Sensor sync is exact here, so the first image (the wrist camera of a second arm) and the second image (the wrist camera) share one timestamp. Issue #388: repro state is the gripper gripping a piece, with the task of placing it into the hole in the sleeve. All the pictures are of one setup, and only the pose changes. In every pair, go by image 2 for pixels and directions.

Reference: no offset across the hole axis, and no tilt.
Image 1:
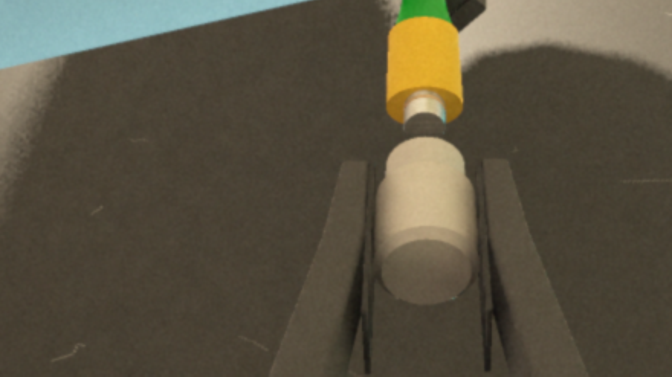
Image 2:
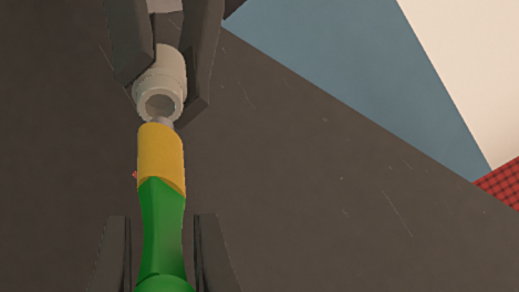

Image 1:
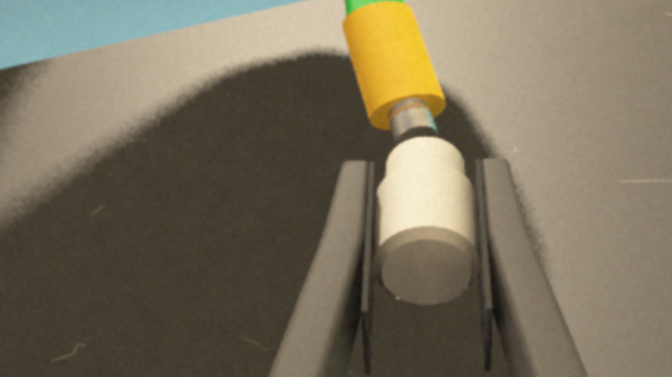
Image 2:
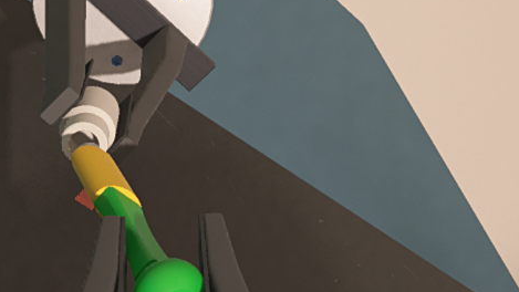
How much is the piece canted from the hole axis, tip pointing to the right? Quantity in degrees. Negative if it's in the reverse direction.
-20
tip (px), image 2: (87, 154)

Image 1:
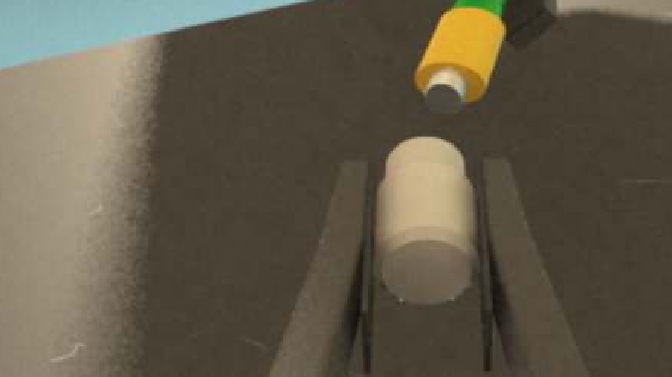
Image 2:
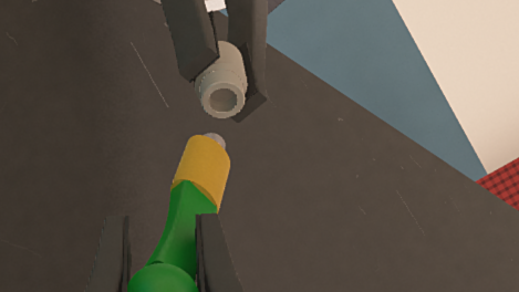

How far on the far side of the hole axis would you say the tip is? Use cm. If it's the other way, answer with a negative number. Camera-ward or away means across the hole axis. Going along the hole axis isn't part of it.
-0.08

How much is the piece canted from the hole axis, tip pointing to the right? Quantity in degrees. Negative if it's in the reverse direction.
+12
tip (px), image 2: (212, 144)

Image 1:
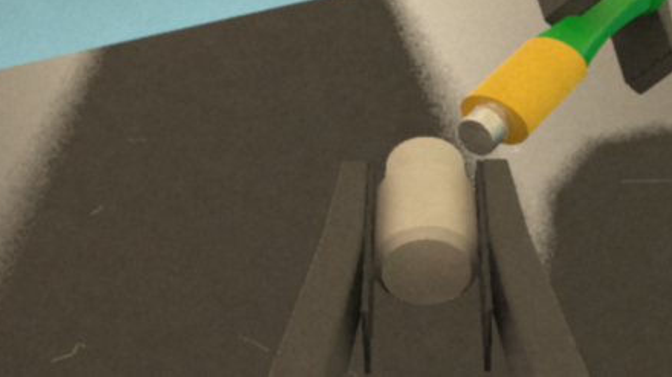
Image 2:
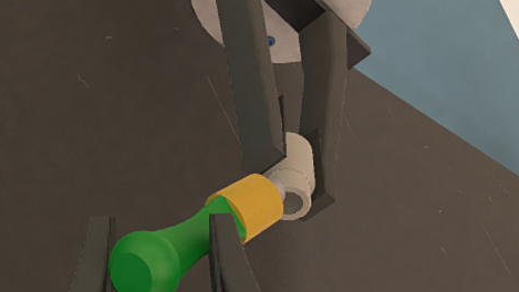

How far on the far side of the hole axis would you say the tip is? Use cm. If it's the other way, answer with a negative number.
-0.79

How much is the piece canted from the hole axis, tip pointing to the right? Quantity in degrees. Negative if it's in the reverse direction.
+23
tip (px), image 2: (272, 192)
